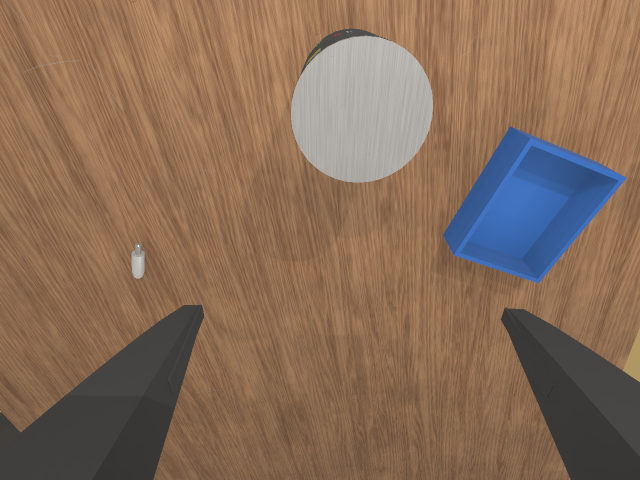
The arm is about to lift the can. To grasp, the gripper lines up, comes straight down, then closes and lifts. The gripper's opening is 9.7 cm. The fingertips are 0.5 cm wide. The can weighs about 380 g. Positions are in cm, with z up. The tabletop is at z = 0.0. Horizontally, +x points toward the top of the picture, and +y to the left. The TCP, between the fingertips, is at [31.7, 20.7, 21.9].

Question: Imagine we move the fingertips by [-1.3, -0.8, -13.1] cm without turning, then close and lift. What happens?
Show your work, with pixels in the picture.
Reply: Open fingertips: [275, 187] and [427, 188]
Their height above the table: 8.9 cm
Way in: clear.
Between the pads: nothing. They close 1.0 cm to the side of it.
Answer: The fingers miss it, and close on air.
